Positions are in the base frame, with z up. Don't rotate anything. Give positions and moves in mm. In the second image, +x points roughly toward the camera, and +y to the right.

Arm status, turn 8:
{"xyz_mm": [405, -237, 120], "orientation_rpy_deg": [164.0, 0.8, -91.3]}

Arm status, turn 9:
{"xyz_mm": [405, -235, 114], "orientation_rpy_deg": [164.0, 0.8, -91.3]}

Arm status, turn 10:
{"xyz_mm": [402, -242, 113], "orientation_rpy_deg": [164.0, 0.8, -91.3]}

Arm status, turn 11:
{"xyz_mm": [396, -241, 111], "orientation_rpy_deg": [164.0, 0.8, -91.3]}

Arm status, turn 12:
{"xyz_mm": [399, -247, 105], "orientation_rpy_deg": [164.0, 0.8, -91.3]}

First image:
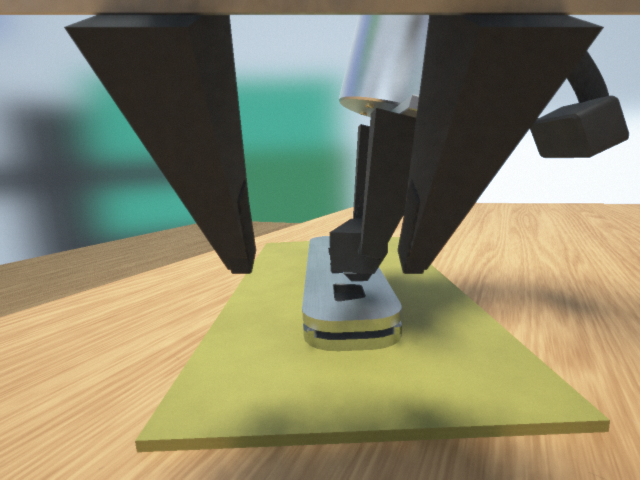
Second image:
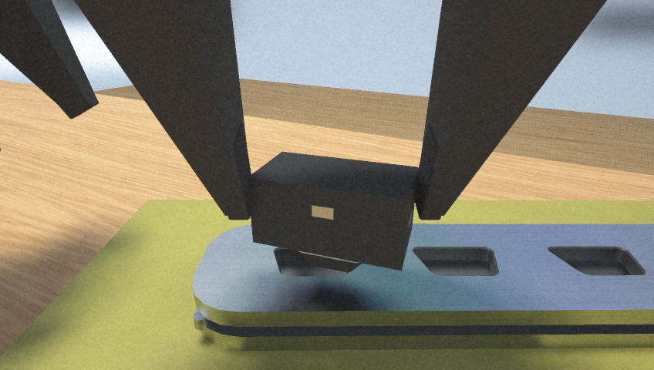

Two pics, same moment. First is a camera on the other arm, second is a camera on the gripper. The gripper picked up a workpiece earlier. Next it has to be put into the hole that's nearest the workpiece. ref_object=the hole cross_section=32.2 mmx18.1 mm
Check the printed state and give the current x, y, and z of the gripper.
[399, -247, 105]

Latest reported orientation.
[164.0, 0.8, -91.3]

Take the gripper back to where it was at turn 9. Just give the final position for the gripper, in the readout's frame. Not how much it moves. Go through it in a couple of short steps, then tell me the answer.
Now at [399, -247, 105]
Move by [6, 12, 9]
x: 399 + 6 = 405
y: -247 + 12 = -235
z: 105 + 9 = 114
So: [405, -235, 114]

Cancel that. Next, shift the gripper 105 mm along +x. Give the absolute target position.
[504, -247, 105]

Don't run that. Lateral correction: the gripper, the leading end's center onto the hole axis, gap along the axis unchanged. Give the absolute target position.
[390, -254, 105]
